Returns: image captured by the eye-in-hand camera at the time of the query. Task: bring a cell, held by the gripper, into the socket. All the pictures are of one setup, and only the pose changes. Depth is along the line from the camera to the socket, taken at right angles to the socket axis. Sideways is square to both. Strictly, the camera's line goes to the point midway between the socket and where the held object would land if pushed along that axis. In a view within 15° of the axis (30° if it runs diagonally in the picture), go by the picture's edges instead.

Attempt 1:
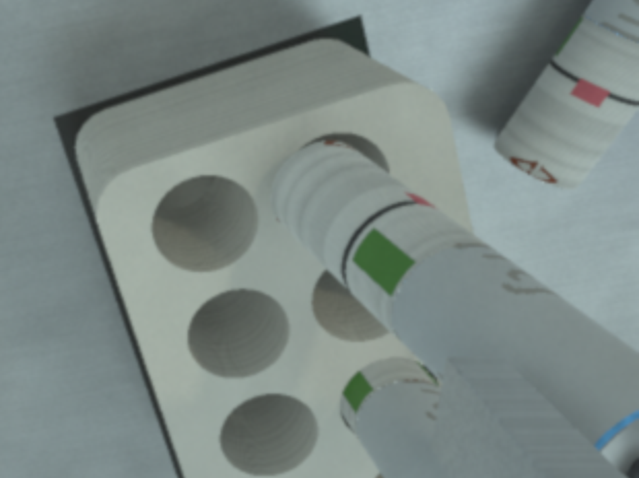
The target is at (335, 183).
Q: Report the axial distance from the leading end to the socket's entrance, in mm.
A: 1.8

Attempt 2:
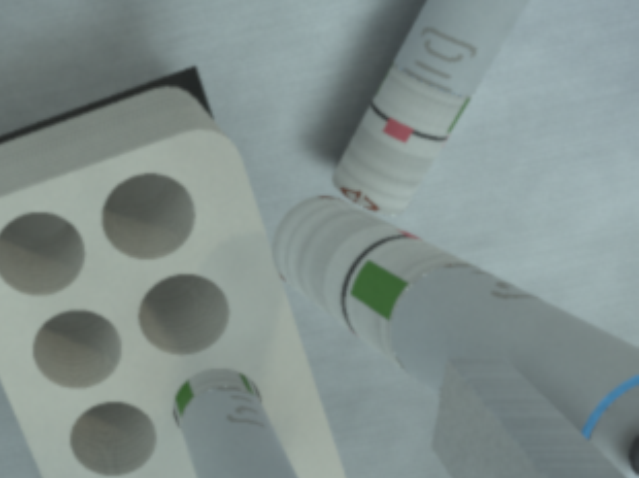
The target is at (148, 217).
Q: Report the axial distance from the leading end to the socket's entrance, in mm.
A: 21.3

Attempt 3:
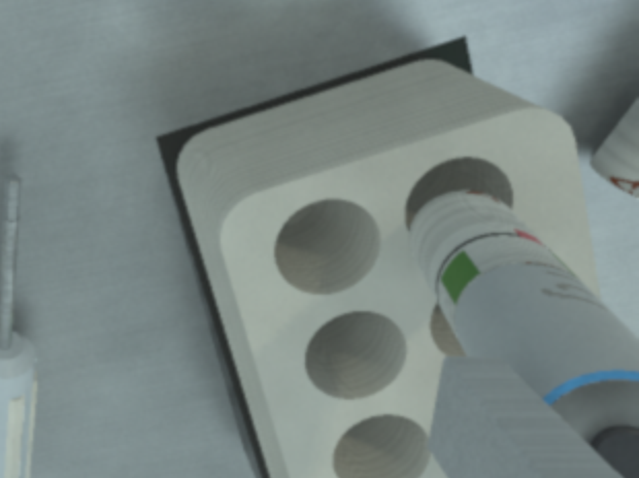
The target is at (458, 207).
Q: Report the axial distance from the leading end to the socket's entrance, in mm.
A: 2.6

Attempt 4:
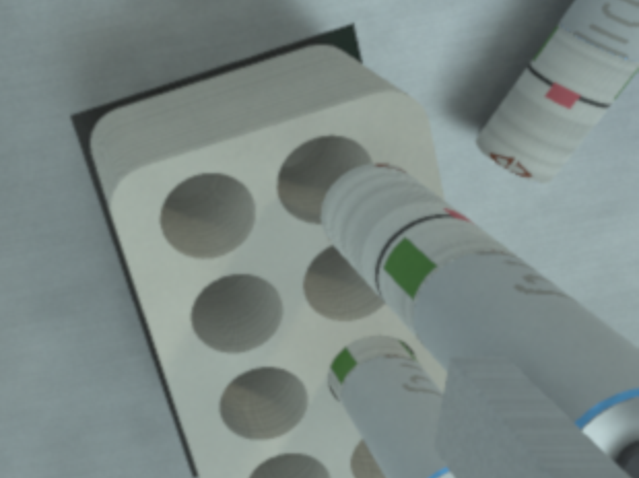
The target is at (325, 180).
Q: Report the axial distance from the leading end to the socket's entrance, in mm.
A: 16.6

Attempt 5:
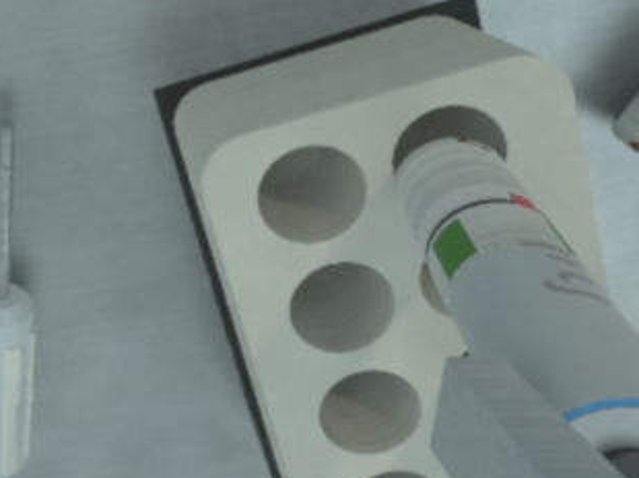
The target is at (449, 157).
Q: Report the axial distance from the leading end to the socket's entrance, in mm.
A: 1.6

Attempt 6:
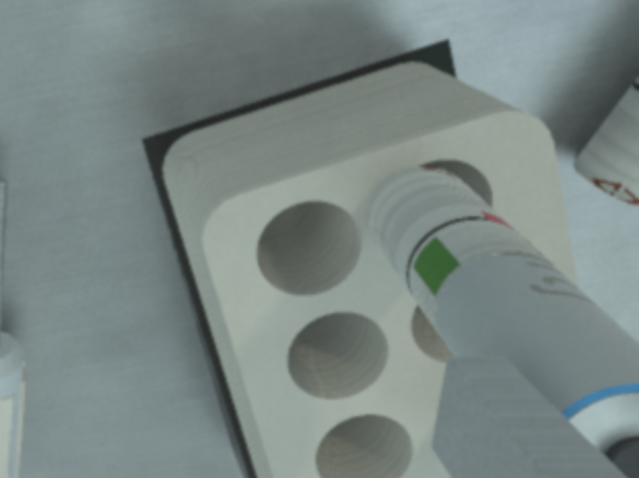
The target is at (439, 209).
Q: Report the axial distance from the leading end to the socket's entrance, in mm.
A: 2.0

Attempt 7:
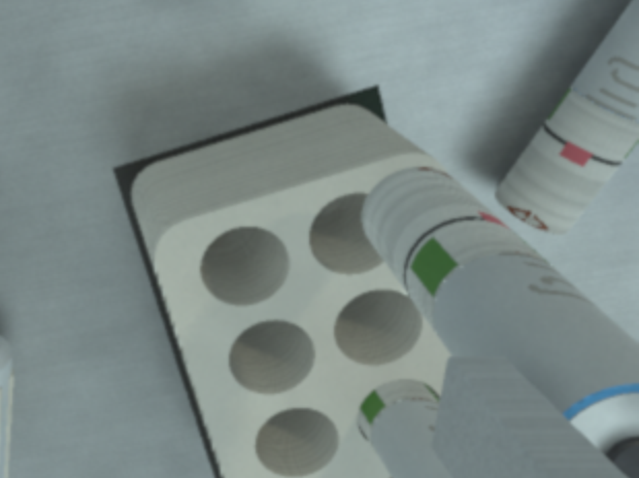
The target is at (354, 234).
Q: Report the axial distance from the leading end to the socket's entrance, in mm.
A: 26.7

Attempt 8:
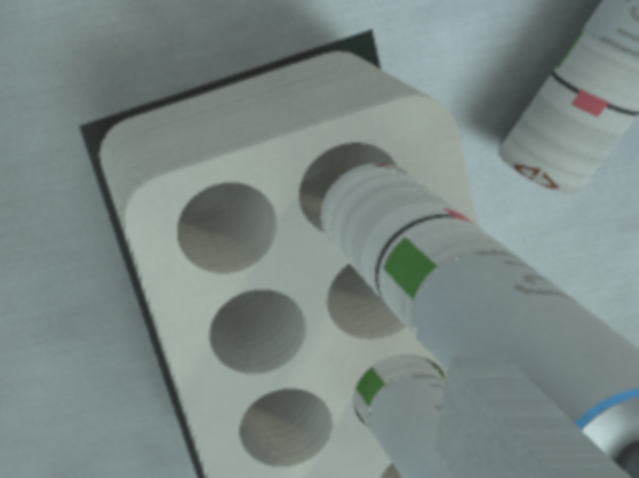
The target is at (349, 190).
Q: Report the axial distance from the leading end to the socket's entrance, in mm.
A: 9.0
